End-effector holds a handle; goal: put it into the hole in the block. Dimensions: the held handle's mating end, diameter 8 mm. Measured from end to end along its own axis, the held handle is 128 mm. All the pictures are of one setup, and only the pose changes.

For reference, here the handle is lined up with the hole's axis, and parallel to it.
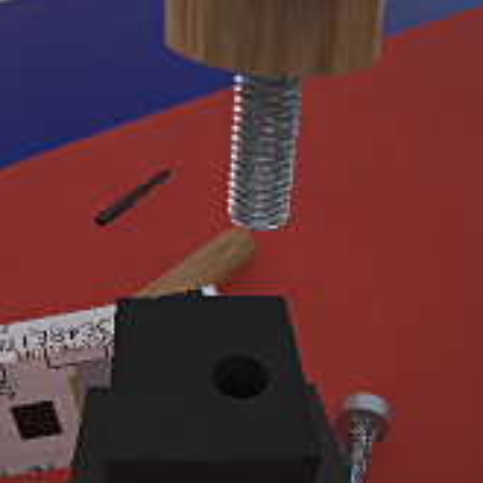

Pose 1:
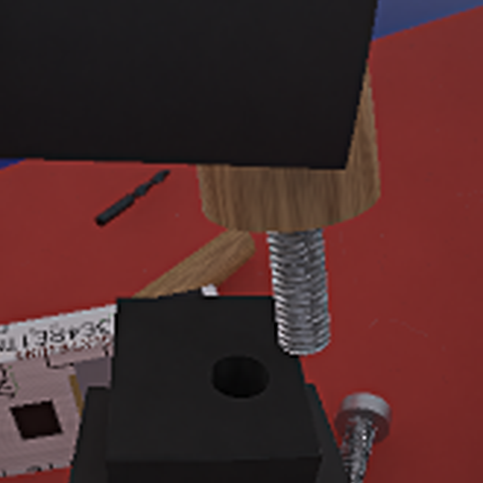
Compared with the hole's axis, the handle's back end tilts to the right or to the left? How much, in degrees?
left, 12 degrees

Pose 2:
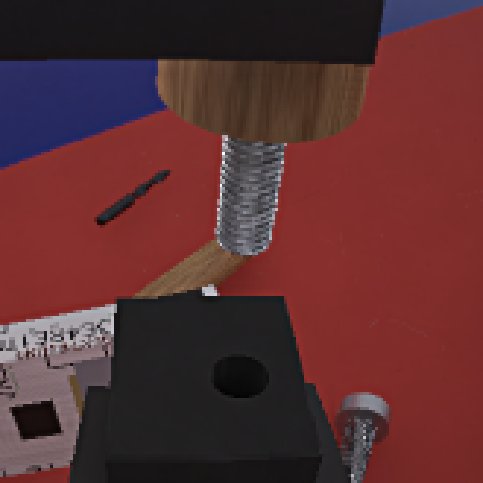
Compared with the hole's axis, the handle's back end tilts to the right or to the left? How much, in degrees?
right, 2 degrees
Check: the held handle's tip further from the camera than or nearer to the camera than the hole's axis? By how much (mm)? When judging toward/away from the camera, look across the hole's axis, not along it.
further, 3 mm
